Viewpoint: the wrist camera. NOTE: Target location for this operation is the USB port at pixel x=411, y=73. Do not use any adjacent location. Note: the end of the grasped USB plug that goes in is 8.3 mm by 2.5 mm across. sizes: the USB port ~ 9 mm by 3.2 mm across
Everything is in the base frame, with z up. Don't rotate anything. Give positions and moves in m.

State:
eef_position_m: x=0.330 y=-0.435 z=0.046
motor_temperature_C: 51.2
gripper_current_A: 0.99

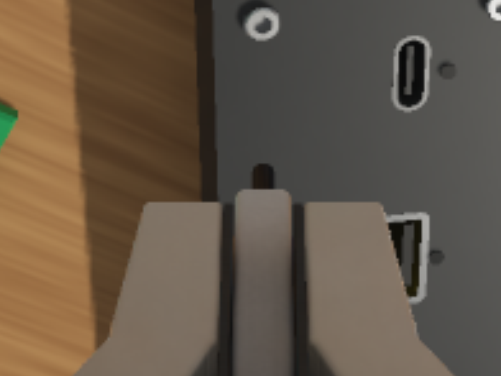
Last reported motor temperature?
51.2 C

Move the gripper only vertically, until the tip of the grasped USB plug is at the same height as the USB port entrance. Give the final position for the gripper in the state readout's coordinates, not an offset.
x=0.330 y=-0.435 z=0.038

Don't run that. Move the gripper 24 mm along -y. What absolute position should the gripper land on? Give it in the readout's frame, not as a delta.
x=0.330 y=-0.459 z=0.046
